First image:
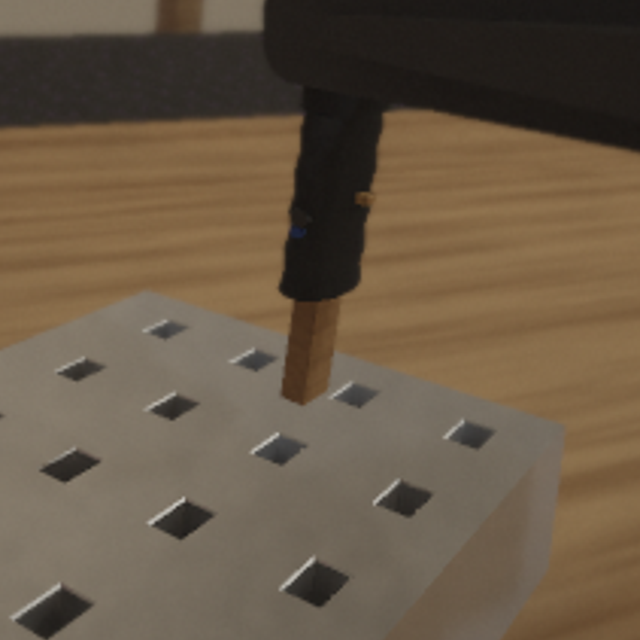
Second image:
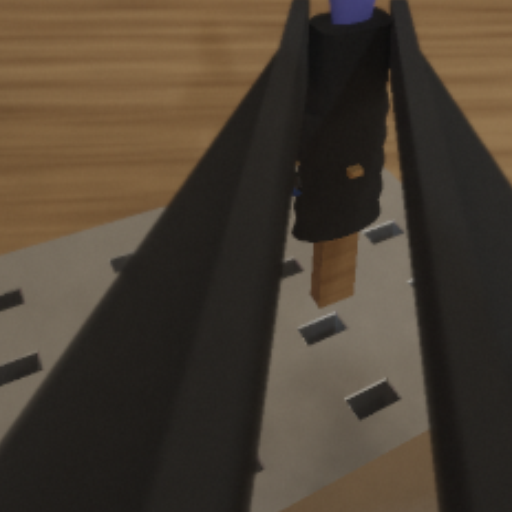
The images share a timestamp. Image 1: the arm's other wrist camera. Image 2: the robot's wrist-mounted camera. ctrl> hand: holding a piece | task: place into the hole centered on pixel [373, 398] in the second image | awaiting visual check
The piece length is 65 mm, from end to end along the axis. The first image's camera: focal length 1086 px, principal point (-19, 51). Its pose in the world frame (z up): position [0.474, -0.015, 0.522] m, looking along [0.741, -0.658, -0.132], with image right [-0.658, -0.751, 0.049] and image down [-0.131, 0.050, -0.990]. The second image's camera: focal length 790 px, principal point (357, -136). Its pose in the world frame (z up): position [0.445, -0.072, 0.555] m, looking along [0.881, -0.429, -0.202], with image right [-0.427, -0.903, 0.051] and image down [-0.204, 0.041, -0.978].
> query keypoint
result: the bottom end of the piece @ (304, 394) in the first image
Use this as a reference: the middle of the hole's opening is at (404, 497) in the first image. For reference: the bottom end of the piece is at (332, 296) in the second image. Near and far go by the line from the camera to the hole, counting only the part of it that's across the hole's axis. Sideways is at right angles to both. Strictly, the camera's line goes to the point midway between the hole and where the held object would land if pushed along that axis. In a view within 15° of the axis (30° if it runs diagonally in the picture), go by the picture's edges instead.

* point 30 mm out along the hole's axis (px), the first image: (436, 201)
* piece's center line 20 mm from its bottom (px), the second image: (340, 171)
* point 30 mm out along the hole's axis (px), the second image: (387, 190)
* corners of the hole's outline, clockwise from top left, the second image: (346, 398), (386, 379), (400, 398), (359, 419)
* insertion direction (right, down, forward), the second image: [-0.05, 0.98, 0.20]
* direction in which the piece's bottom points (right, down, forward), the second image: [-0.07, 0.96, 0.26]
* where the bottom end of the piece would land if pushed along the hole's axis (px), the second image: (329, 338)
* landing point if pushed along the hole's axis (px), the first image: (298, 455)
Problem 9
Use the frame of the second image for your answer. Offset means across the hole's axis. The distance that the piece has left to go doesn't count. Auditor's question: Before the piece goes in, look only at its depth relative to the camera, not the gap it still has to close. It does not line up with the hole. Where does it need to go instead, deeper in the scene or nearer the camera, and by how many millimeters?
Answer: Nearer the camera, 9.2 mm
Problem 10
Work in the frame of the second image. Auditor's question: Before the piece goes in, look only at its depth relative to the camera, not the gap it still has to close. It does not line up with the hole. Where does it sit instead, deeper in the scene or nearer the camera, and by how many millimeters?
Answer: Deeper in the scene, 9.2 mm
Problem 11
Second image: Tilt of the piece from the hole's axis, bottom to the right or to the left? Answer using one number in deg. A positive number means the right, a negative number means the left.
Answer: -1.0
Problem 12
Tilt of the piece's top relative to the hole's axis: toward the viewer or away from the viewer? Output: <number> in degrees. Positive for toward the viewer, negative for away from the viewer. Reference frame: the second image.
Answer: 3.2
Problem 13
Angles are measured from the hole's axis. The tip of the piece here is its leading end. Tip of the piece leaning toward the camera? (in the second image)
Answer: No
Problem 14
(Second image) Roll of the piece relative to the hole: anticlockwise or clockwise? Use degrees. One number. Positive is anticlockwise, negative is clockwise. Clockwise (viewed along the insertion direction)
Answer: -1.7
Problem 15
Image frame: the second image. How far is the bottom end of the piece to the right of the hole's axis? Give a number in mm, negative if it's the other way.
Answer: -6.3
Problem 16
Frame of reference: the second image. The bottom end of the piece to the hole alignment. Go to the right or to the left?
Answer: right
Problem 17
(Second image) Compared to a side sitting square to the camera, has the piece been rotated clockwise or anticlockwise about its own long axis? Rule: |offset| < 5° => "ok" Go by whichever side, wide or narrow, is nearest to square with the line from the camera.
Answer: anticlockwise
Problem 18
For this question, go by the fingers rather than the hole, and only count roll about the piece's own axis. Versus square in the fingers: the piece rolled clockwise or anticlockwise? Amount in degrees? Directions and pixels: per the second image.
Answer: 29.8° anticlockwise
